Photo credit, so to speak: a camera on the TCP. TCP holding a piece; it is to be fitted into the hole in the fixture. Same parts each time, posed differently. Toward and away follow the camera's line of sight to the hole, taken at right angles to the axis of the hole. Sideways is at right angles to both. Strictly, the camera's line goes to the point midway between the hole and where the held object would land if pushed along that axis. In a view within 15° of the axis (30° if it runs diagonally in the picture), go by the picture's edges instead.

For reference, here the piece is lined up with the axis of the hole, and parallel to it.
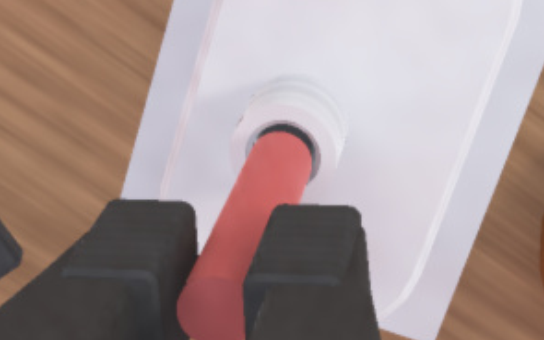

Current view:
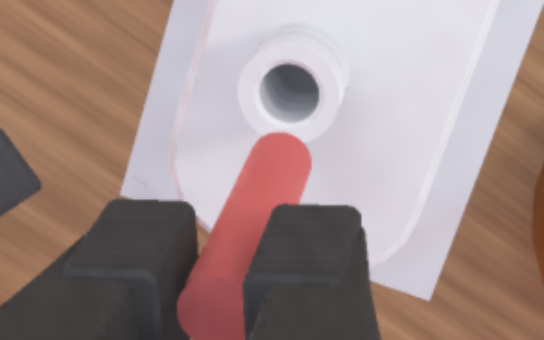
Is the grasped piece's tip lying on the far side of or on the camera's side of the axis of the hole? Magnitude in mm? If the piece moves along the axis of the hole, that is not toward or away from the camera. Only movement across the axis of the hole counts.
3.0 mm to the far side

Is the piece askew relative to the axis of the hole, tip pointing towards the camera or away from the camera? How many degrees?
2° towards

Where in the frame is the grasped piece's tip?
(280, 161)

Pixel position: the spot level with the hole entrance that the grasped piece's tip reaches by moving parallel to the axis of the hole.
(297, 126)

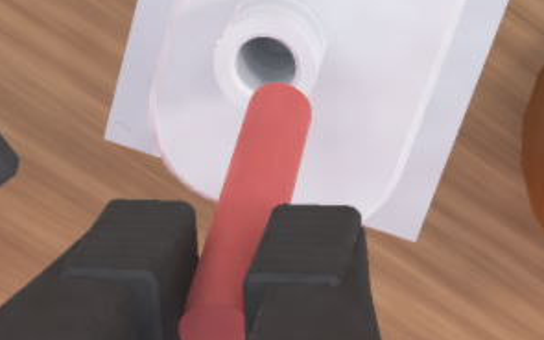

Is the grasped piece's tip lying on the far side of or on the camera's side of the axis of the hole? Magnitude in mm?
2.2 mm to the camera's side

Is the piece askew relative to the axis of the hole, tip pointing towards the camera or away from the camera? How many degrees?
7° towards

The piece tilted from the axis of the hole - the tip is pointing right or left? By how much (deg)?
3° left

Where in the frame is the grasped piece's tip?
(280, 111)

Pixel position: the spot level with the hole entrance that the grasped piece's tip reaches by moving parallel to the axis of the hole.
(297, 63)

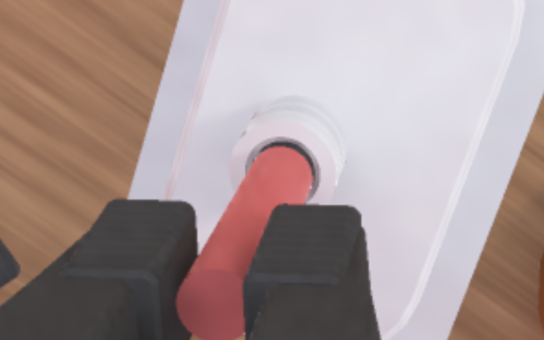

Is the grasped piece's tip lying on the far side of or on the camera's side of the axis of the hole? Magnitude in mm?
0.1 mm to the far side

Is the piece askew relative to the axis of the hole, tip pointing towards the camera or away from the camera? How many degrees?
0°

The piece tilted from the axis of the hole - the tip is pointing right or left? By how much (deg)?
0°

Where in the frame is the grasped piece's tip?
(281, 176)

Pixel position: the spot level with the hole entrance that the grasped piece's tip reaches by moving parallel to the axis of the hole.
(282, 174)

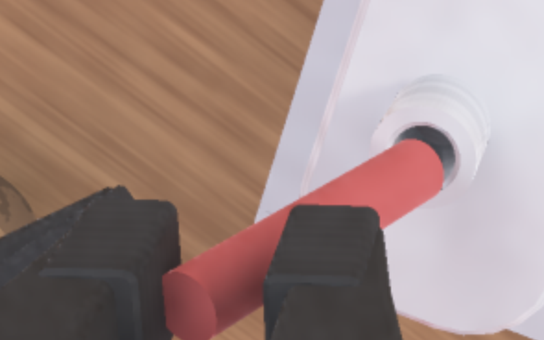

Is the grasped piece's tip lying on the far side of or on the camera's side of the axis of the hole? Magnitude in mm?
0.0 mm

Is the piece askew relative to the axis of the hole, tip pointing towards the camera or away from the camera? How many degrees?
10° towards

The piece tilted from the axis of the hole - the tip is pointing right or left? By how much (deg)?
19° right

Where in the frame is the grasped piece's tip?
(416, 169)

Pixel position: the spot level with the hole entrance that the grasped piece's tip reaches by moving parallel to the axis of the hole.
(422, 158)

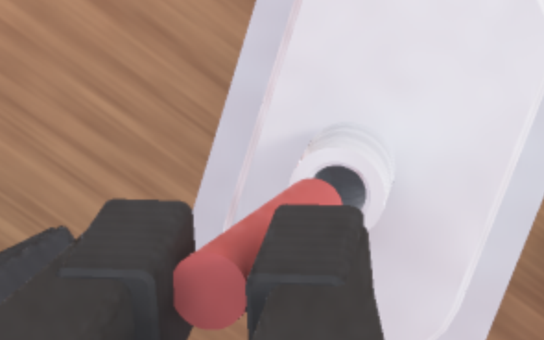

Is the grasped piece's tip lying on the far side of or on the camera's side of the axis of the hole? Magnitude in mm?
3.5 mm to the camera's side

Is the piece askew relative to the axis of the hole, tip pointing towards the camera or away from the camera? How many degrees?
5° away

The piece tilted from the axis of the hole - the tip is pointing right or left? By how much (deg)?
7° right

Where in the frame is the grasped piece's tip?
(312, 209)

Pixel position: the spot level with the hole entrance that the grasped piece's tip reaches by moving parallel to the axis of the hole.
(334, 164)

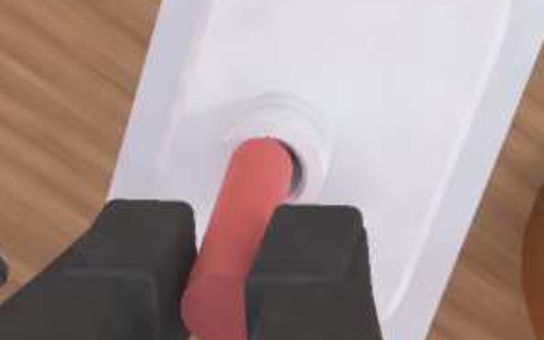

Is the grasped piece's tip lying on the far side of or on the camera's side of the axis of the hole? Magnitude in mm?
0.7 mm to the camera's side

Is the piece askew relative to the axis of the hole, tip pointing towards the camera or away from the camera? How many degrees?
2° away

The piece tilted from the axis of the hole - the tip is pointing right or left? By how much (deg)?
2° left

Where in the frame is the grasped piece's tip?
(260, 167)

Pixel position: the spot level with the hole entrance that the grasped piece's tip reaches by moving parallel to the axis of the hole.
(262, 163)

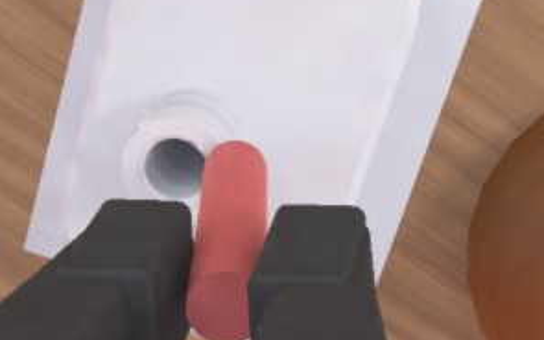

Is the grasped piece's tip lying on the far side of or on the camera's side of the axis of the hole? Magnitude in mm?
4.0 mm to the camera's side

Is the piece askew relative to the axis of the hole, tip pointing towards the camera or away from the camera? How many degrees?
6° away

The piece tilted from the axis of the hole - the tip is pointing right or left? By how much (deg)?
7° left

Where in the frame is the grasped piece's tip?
(235, 170)

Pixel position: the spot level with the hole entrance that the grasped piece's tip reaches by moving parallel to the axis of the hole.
(236, 168)
